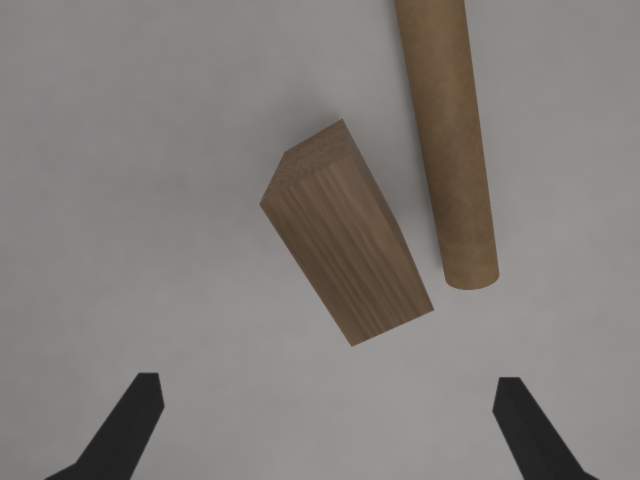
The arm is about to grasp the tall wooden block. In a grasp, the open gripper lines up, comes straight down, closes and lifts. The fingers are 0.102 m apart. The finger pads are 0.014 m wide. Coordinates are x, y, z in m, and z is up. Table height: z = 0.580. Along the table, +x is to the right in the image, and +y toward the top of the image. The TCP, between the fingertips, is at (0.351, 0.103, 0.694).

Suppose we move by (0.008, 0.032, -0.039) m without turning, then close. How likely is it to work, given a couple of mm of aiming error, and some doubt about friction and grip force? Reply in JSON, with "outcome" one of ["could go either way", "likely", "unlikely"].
{"outcome": "likely"}

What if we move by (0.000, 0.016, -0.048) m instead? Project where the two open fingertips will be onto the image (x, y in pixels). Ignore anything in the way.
(199, 273) and (458, 275)

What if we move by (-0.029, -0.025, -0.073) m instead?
(165, 324) and (373, 326)

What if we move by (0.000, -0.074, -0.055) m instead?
(223, 428) and (430, 431)

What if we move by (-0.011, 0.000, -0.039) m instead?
(168, 319) and (429, 321)
